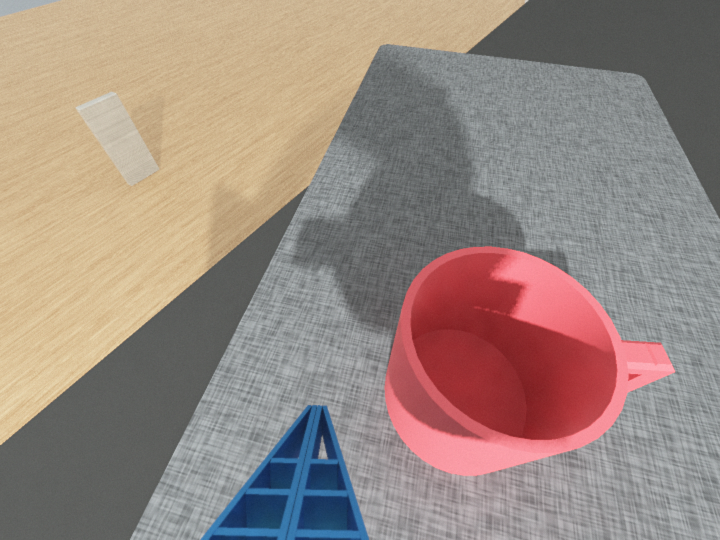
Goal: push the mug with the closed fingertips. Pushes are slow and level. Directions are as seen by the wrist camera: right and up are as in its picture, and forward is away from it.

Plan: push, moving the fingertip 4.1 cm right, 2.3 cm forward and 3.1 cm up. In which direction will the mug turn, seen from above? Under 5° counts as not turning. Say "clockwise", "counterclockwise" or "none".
clockwise
